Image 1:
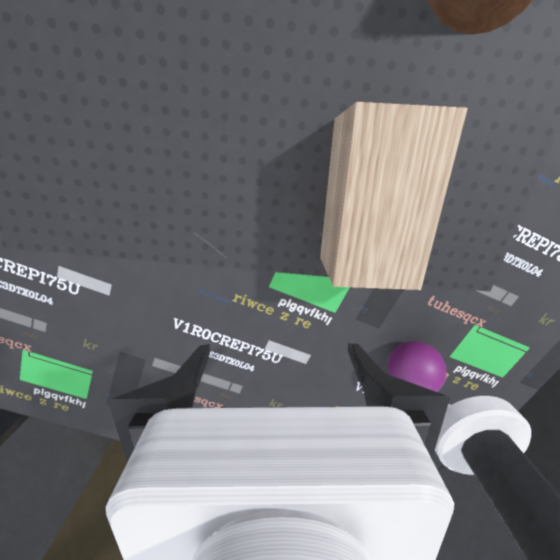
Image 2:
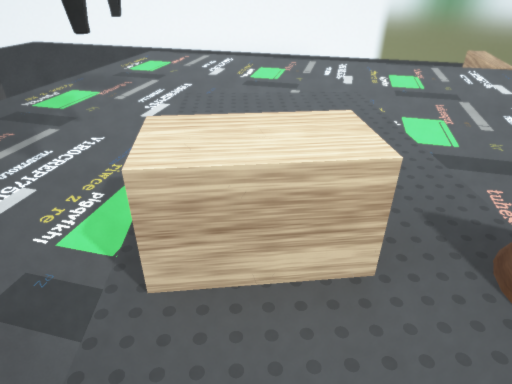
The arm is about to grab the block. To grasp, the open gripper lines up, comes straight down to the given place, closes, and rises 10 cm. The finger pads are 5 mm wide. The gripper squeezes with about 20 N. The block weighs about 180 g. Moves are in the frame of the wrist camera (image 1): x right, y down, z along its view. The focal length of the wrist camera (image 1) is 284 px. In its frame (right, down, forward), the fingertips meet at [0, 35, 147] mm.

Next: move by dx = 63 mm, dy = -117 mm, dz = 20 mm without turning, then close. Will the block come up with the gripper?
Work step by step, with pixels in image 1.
Open fingertips: [325, 140] and [446, 140]
Their height above the table: 30 mm
Way in: clear.
The fingers overlap it by 27 mm from their tips.
Width at the pads: 53 mm
Once gripped, the pads press on it head-on.
Weight: about 180 g
Center of mass: [376, 200], 35 mm horizontally from the middle of where it's gripped
The pads can hold that.
Answer: Yes

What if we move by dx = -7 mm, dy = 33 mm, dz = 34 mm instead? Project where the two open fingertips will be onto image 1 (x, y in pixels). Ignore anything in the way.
[212, 386] and [324, 385]

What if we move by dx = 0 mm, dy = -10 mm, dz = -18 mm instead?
[200, 336] and [357, 335]

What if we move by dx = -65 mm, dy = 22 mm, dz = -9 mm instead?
[71, 396] and [218, 395]

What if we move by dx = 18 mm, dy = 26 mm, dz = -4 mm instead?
[244, 401] and [384, 400]
